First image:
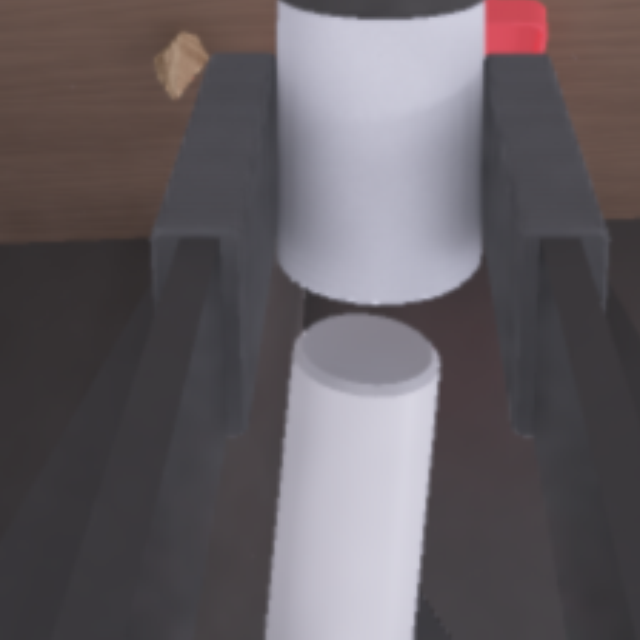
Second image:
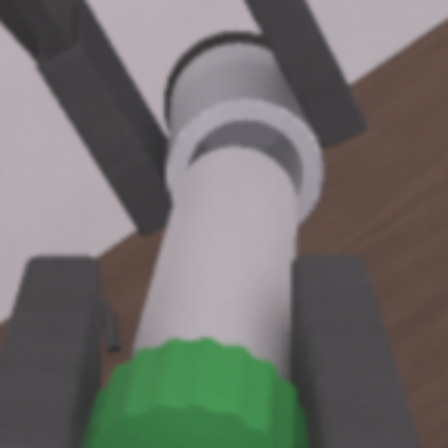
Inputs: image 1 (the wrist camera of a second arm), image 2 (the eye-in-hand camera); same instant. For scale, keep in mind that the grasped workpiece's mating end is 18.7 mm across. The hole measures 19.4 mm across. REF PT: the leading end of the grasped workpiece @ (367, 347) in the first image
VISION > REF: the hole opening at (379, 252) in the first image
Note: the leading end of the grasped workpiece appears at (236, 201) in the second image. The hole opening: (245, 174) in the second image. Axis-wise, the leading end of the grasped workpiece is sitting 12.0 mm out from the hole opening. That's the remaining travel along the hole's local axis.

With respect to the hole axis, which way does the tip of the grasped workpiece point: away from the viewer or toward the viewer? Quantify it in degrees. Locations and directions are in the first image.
2 deg away
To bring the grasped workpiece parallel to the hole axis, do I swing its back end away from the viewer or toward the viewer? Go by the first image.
away
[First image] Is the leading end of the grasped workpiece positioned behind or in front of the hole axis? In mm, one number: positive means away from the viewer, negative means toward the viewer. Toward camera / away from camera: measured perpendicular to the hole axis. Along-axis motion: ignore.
-1.2
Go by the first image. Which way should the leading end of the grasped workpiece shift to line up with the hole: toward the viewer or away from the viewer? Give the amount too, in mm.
1.2 mm away
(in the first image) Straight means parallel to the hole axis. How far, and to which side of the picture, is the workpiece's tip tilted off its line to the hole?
5° to the right
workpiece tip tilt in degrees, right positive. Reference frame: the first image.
5
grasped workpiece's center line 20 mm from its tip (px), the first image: (352, 501)
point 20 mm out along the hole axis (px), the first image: (377, 402)
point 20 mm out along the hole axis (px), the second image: (250, 225)
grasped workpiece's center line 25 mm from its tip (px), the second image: (225, 275)
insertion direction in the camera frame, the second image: [-0.01, -0.22, 0.97]
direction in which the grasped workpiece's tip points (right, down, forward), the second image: [0.09, -0.23, 0.97]
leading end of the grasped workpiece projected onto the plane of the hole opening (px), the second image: (234, 172)
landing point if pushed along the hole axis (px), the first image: (368, 256)
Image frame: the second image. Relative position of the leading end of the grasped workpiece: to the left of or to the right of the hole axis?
left
